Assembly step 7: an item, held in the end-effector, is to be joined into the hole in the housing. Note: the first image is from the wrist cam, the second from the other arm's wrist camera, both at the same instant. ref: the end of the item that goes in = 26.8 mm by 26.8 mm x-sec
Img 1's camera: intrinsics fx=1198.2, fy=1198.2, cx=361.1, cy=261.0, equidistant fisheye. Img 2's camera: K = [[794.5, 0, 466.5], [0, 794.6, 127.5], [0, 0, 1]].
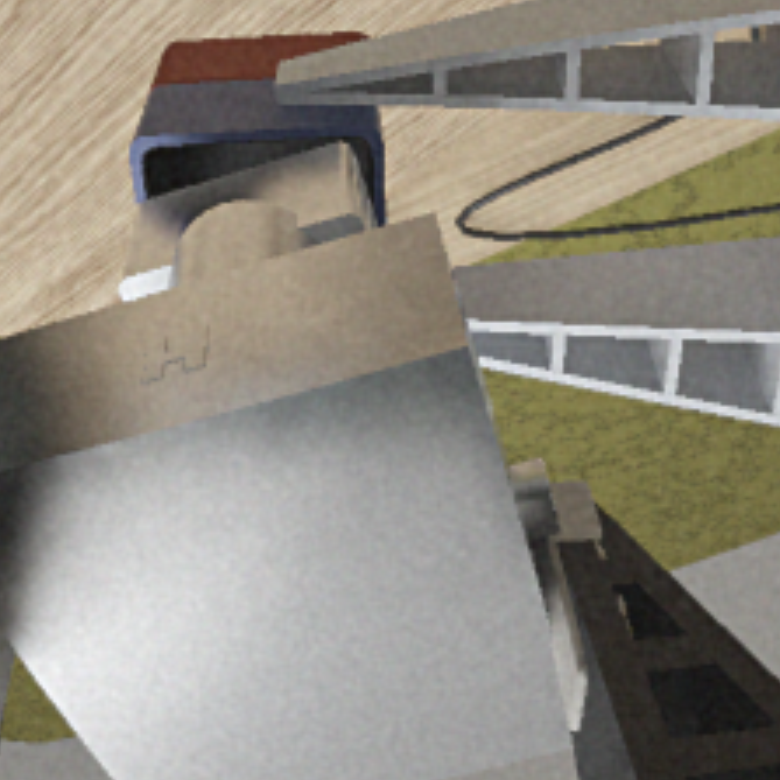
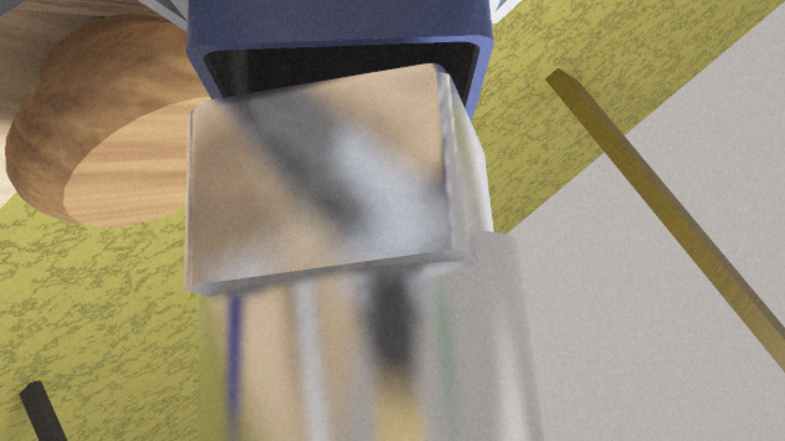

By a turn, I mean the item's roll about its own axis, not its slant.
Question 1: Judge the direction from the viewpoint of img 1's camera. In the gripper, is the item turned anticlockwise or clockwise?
Anticlockwise
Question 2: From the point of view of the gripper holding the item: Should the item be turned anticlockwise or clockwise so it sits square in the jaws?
Clockwise
